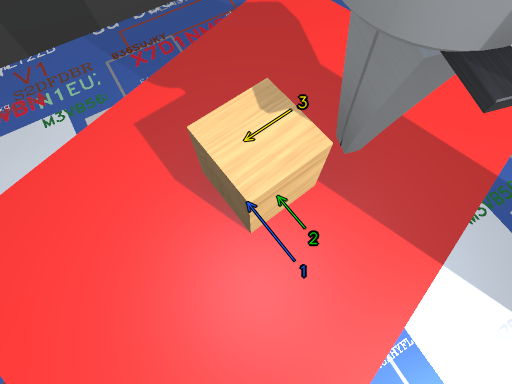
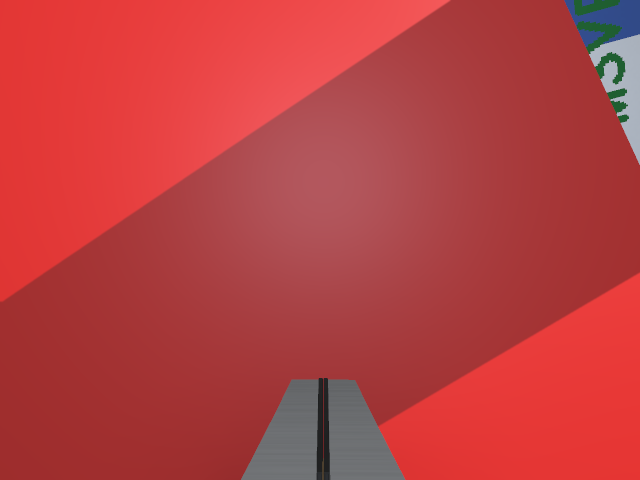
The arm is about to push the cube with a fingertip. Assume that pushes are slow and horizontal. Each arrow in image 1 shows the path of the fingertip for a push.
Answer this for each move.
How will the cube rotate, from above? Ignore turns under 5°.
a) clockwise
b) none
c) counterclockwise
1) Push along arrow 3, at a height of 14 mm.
c
